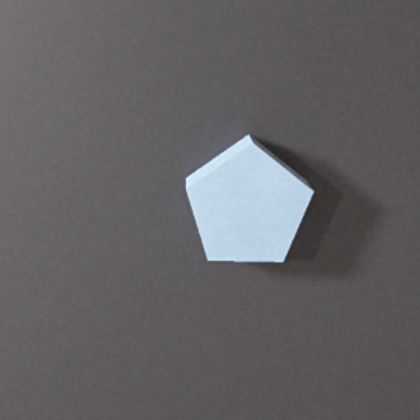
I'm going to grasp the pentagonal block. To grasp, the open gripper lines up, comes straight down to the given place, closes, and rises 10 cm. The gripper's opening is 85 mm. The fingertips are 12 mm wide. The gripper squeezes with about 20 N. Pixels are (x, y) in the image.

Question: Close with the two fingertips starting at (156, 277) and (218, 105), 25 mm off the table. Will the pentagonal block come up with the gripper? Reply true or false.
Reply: false
